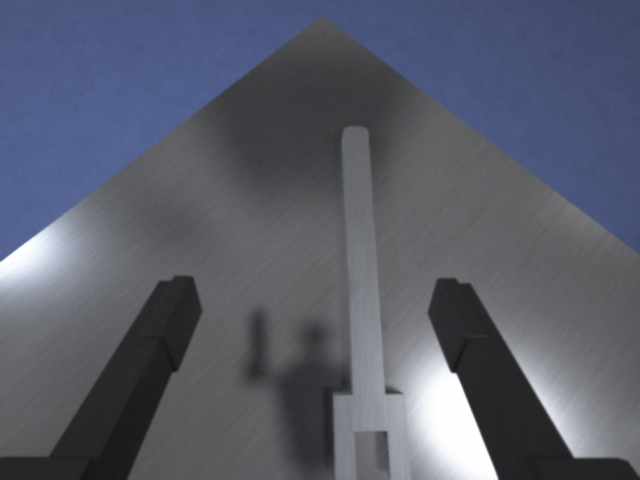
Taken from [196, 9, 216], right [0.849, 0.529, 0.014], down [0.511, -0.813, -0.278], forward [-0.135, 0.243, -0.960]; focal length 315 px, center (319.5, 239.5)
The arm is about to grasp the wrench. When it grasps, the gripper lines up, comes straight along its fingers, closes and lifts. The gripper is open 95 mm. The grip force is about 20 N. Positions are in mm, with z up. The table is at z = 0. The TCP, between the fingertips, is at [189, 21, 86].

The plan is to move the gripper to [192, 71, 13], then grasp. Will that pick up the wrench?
Yes.

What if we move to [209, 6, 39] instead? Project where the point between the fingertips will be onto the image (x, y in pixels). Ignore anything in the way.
[333, 350]

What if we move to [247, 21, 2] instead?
[392, 358]

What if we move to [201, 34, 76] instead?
[354, 287]
